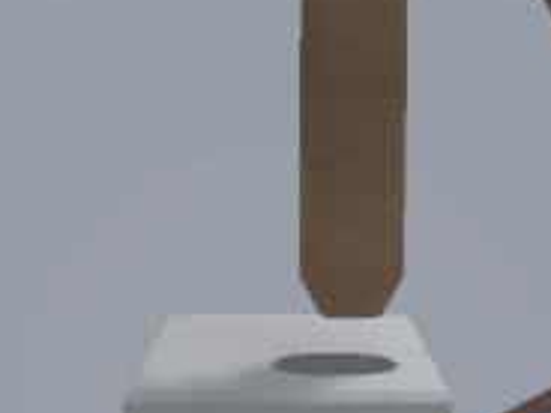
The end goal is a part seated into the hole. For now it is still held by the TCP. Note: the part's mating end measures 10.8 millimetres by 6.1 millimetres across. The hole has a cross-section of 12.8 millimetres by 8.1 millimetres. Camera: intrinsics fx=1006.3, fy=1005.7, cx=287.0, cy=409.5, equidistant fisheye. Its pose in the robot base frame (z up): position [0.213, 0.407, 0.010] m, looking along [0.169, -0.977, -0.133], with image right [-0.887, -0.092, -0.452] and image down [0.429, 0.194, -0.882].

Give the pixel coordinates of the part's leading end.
[351, 315]

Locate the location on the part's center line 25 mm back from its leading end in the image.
[353, 71]

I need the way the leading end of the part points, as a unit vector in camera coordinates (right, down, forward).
[0.00, 0.96, 0.28]

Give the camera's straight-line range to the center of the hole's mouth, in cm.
10.1 cm

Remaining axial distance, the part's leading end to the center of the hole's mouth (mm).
4.2 mm

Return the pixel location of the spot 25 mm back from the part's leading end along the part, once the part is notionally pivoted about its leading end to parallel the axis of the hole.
[353, 70]

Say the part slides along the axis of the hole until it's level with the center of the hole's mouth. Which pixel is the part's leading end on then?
[350, 354]

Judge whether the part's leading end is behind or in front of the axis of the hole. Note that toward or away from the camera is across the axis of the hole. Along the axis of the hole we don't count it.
behind

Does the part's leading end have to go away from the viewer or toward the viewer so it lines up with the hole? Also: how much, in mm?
toward, 3.7 mm

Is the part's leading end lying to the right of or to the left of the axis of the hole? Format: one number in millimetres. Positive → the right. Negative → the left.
1.6

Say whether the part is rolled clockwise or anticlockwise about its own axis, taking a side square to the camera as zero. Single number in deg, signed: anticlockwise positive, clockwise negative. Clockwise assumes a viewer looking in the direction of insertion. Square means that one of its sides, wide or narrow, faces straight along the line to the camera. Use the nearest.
14

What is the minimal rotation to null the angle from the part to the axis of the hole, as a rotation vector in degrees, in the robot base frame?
[-2, 0, -1]

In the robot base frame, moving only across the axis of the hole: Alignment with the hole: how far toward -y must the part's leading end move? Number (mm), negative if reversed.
-3.8

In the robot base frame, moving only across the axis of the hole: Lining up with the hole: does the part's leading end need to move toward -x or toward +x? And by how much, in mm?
+x, 1.5 mm

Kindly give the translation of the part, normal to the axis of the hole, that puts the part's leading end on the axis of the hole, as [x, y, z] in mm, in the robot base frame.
[1.5, 3.8, 0.3]

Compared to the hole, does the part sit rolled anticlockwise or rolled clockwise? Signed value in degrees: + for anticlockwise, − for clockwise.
10
